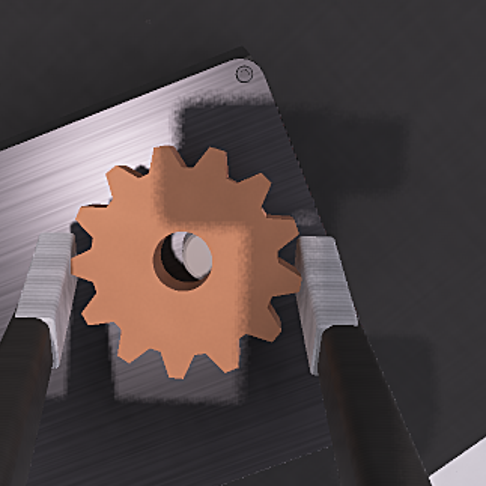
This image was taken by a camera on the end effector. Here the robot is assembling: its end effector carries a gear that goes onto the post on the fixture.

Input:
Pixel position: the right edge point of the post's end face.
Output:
(231, 255)
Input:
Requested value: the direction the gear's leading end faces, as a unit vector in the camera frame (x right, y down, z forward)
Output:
[0.17, -0.01, 0.99]
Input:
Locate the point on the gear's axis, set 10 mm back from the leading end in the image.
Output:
(183, 259)
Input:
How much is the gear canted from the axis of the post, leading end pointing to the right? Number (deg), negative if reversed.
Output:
5.9
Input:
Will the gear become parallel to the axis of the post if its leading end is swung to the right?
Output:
no
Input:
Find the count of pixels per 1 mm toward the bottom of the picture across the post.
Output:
3.9
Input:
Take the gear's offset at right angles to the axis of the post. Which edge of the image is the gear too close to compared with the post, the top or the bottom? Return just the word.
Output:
top
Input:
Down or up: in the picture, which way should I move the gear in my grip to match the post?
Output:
down
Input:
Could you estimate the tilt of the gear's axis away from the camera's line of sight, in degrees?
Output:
8.9 degrees
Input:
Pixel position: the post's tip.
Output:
(208, 255)
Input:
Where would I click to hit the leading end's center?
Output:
(188, 254)
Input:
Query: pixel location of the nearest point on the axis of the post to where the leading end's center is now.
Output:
(209, 258)
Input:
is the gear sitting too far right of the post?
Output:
no
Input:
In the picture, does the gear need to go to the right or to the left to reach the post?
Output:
It needs to go to the right.
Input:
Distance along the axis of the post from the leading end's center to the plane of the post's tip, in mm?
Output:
Can't tell exactly when looking along the axis: about 2 to 22 mm. A look from the side would settle it.
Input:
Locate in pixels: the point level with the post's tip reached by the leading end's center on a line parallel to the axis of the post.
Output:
(188, 252)
